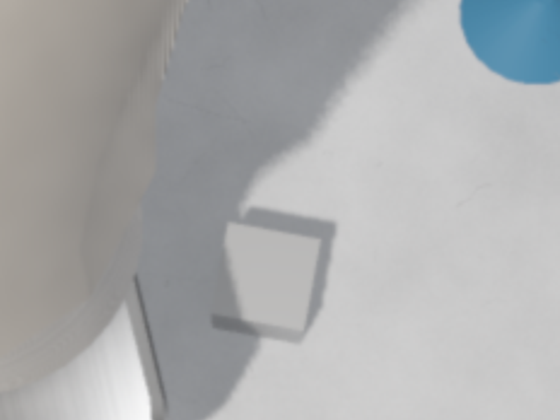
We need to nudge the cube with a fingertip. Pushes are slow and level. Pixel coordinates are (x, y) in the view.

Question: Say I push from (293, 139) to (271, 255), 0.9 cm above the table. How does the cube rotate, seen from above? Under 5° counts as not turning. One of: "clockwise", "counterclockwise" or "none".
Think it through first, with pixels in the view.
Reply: In the view, it goes mostly down.
The center of mass is at (265, 284).
The push's line passes through the center of mass.
Pushing down, through the center of mass, slides it with almost no turn.
Answer: none
